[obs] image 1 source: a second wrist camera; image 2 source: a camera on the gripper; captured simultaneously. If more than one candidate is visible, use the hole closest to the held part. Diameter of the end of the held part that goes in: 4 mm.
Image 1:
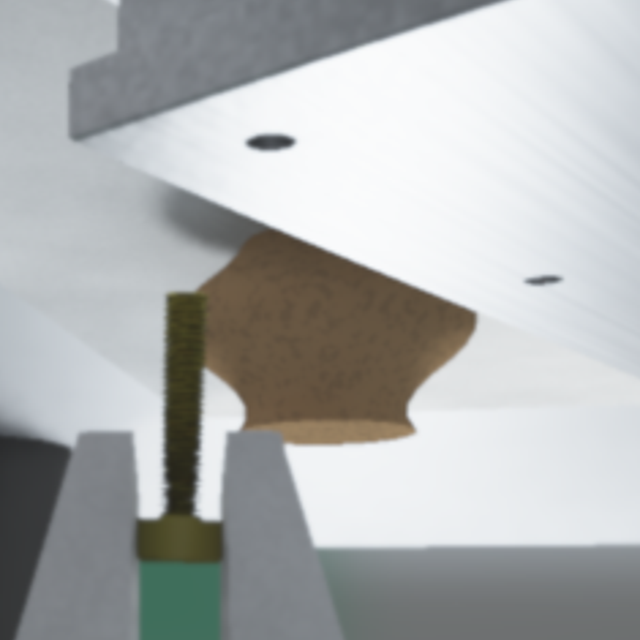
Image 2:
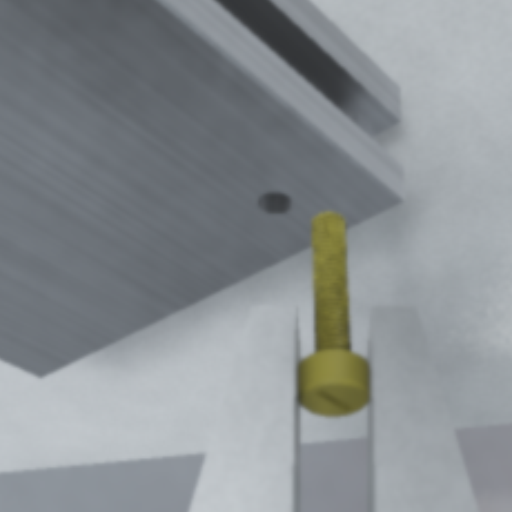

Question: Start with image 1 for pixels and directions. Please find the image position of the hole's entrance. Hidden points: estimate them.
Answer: [271, 142]

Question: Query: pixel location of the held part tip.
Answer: [186, 295]

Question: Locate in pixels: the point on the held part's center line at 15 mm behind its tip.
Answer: [181, 466]

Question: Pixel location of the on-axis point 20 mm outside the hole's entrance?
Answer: [272, 387]

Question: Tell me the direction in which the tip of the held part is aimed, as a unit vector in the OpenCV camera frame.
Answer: [0.03, -1.00, 0.03]

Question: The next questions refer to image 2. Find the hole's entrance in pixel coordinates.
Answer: [275, 203]

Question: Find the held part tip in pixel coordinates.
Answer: [328, 222]

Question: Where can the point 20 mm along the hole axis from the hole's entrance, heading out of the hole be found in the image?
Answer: [270, 339]

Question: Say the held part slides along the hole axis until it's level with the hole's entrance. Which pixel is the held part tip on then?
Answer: [328, 153]

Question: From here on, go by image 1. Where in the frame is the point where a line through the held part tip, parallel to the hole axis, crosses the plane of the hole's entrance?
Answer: [186, 182]

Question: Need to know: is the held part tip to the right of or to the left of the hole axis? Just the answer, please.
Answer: left

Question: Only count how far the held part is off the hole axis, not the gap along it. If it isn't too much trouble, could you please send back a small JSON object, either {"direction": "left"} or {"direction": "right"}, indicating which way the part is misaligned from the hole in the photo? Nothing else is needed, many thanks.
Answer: {"direction": "left"}

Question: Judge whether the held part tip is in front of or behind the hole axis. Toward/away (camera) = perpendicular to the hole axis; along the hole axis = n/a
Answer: behind

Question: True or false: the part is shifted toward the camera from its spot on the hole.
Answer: False
